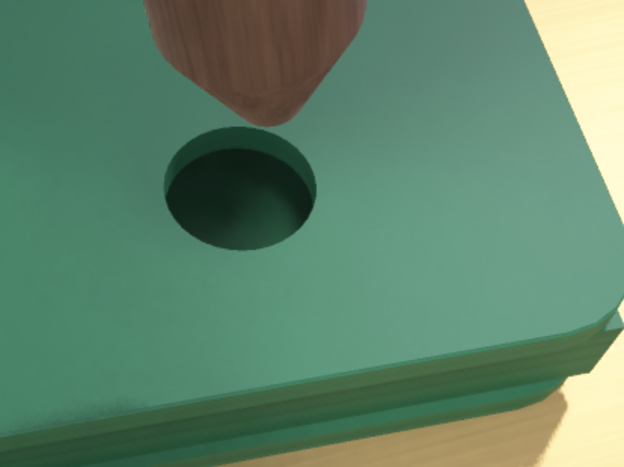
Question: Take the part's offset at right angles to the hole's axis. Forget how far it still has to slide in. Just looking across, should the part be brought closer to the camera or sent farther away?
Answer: farther away
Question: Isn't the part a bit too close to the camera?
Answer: Yes
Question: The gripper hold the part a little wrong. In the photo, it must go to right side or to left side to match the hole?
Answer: Left side
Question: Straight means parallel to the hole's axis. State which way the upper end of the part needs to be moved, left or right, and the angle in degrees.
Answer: Right, 9 degrees
